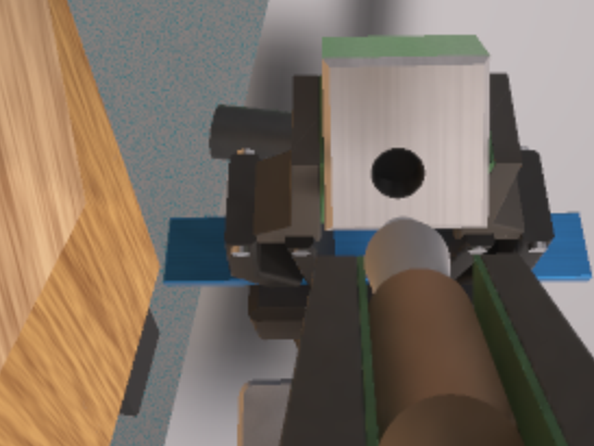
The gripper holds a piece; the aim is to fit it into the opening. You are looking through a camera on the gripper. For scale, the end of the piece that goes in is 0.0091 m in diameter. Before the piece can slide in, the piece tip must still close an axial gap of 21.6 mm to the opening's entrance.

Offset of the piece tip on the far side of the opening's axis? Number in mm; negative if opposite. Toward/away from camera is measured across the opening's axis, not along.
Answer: +1.7
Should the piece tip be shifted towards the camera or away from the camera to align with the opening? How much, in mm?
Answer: 1.7 mm towards
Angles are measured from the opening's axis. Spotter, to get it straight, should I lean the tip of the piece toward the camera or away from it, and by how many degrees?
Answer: Toward the camera, 9°
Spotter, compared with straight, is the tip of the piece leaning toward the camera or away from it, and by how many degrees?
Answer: Away from the camera, 9°
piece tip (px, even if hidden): [403, 243]
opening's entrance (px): [397, 173]
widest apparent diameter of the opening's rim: 54 px
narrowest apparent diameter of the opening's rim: 50 px
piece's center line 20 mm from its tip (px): [415, 299]
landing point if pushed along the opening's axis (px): [392, 182]
